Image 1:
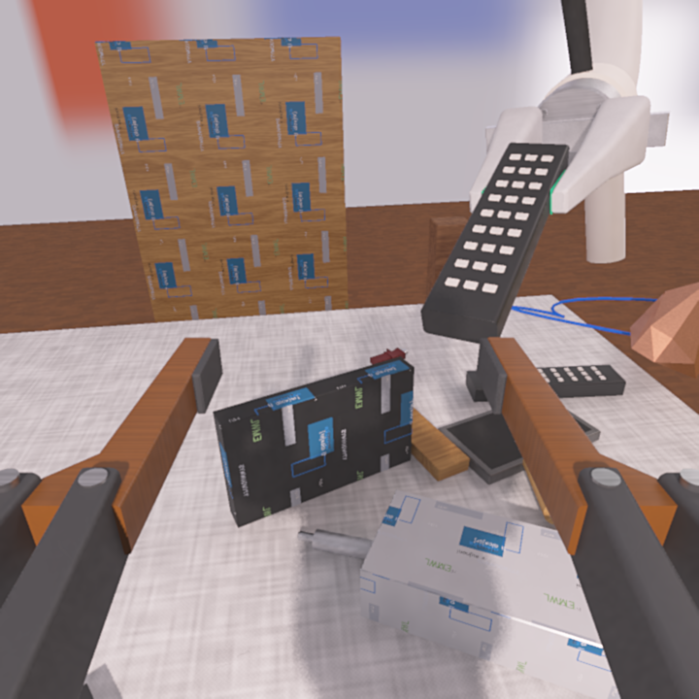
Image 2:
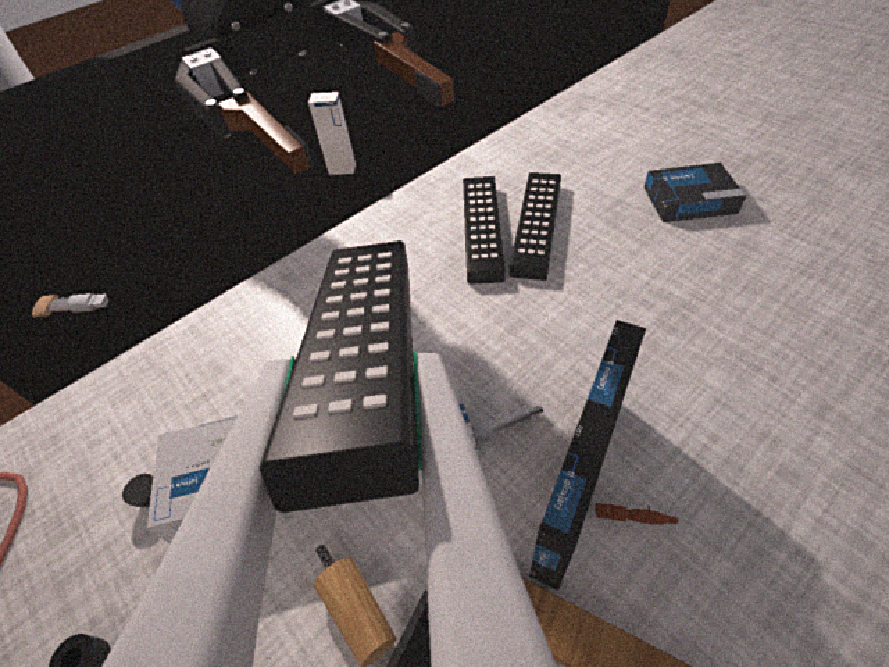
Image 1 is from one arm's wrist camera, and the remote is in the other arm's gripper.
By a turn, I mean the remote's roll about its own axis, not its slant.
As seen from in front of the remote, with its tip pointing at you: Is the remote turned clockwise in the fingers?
Yes
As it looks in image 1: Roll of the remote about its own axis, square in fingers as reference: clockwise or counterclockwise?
Clockwise
